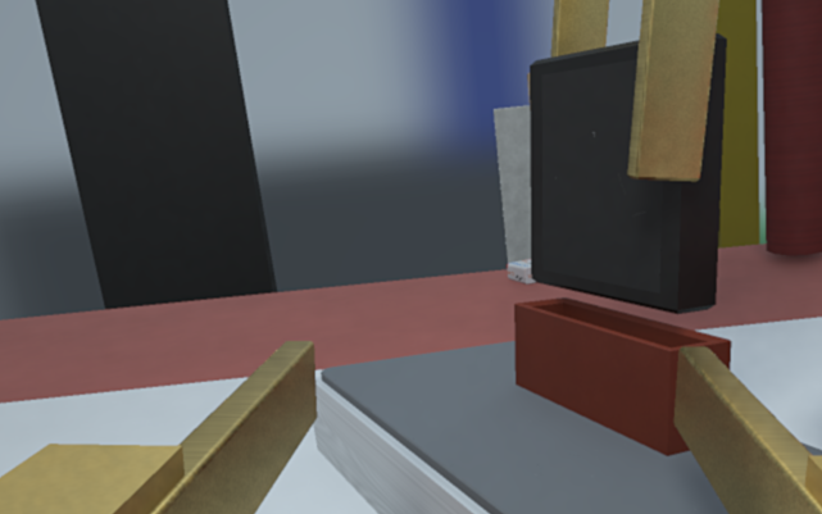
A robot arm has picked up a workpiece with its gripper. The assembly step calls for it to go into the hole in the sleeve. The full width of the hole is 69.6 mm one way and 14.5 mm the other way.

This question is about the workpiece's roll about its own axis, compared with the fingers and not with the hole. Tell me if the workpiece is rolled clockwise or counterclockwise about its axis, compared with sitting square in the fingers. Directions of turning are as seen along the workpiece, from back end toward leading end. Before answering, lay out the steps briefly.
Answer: Across its leading end, its midline runs from [599, 296] to [627, 293]
Square in the fingers, that would run from [596, 295] to [630, 294]
So it's rolled about 18° counterclockwise
Answer: Counterclockwise

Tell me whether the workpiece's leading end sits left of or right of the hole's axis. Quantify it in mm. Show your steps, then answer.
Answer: Leading end at [613, 294], hole at [609, 319]
Gap along the axis ≈ 4.9 mm
Pushed straight in, it lands at [613, 311]
Its miss has a component of 3.5 px right
Scale that way ≈ 3.44 px/mm
Offset = 3.5 / 3.44 = 1.0 mm
Answer: Right, 1.0 mm

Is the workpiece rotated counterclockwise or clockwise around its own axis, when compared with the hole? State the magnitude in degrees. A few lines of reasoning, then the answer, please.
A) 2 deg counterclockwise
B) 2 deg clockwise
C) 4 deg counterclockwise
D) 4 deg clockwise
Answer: Across its leading end, its midline runs from [599, 296] to [627, 293]
Matched to the hole, that would run from [598, 296] to [628, 293]
So it's rolled about 2° counterclockwise
Answer: A

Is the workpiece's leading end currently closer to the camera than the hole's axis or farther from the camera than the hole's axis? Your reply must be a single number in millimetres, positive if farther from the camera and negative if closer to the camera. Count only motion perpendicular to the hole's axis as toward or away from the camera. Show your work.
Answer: Leading end at [613, 294], hole at [609, 319]
Gap along the axis ≈ 4.9 mm
Pushed straight in, it lands at [613, 311]
Its miss has a component of 8.0 px farther from the camera
Scale that way ≈ 0.67 px/mm
Offset = 8.0 / 0.67 = 11.9 mm
Answer: 11.9
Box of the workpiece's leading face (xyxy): [537, 279, 707, 314]
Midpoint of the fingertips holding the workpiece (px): [609, 168]
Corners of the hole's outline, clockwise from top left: [525, 303], [563, 298], [715, 338], [671, 346]
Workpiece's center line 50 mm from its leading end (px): [616, 122]
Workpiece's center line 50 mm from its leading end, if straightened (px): [615, 122]
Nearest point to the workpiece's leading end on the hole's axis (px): [610, 302]
